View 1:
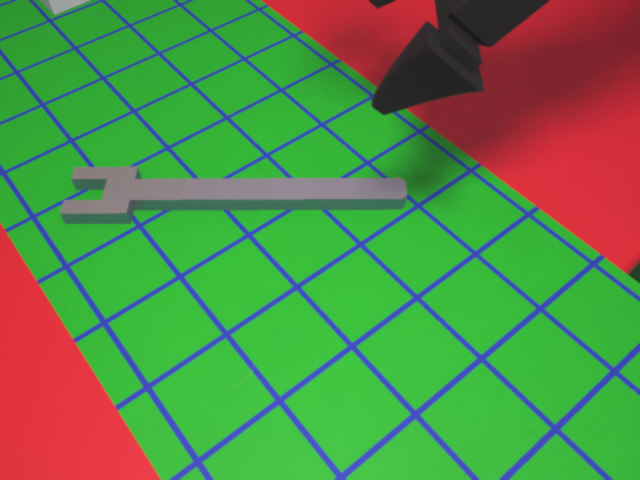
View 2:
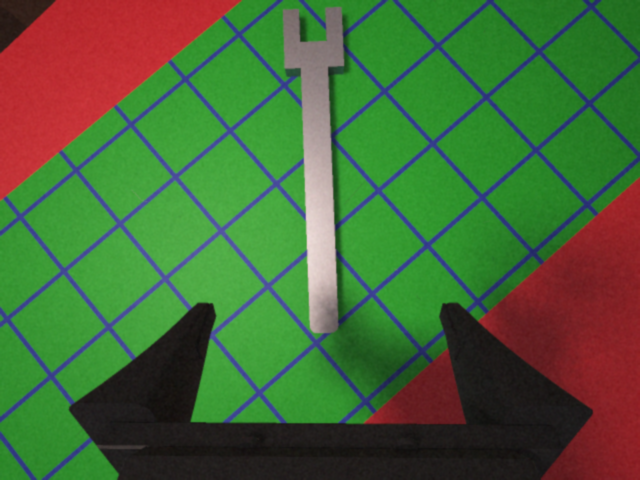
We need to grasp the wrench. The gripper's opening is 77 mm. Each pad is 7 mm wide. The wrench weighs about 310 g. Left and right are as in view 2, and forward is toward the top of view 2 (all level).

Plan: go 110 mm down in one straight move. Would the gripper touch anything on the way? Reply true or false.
true
